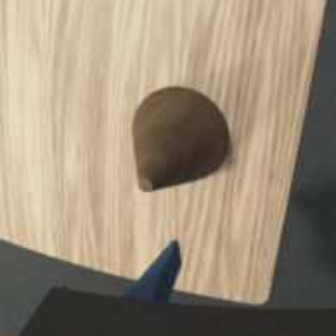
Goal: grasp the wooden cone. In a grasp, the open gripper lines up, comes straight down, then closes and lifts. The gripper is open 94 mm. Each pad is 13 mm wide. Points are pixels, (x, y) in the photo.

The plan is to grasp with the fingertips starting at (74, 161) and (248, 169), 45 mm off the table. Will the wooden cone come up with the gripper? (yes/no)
yes
